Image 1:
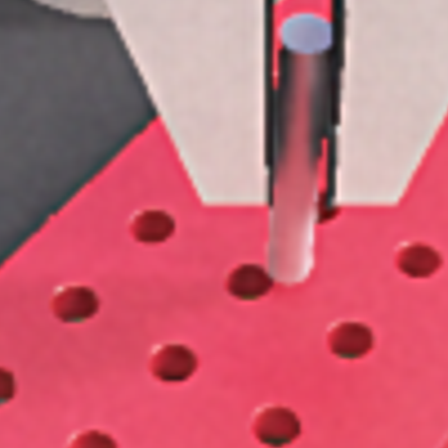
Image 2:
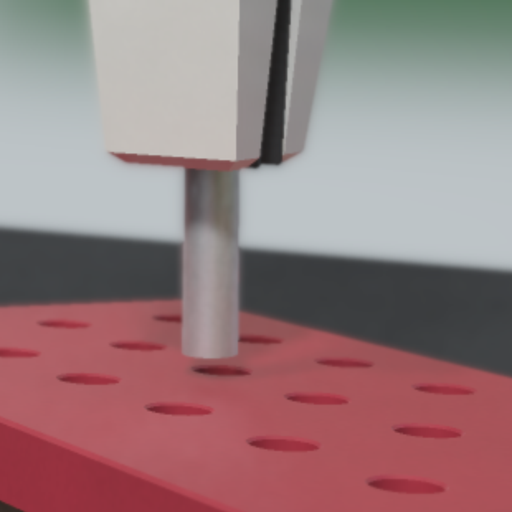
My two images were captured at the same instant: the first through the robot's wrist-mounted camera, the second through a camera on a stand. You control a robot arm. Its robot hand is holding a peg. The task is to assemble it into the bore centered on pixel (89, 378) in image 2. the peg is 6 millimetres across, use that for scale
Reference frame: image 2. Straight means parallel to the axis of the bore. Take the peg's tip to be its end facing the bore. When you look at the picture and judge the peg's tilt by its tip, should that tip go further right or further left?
The tip should go further left.
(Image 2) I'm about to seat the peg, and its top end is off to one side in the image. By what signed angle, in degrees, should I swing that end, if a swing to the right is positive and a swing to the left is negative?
2°
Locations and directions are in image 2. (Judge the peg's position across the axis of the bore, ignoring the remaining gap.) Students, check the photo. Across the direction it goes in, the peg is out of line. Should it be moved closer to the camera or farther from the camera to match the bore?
Closer
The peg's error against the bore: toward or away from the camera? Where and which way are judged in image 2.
Away
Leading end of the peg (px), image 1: (288, 266)
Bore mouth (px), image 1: (349, 339)
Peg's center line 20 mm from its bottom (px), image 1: (296, 166)
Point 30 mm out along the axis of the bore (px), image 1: (363, 184)
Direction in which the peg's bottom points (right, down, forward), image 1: [-0.04, 0.47, 0.88]
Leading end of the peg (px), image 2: (209, 352)
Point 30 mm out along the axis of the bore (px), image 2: (101, 90)
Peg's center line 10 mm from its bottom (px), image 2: (211, 259)
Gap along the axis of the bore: 3 mm
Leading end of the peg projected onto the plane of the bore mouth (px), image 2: (208, 377)
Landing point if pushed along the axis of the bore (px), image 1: (287, 278)
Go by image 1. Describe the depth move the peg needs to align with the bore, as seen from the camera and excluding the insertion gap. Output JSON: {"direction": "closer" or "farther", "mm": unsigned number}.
{"direction": "closer", "mm": 10}
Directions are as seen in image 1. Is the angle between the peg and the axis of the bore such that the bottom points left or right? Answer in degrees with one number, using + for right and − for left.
-2
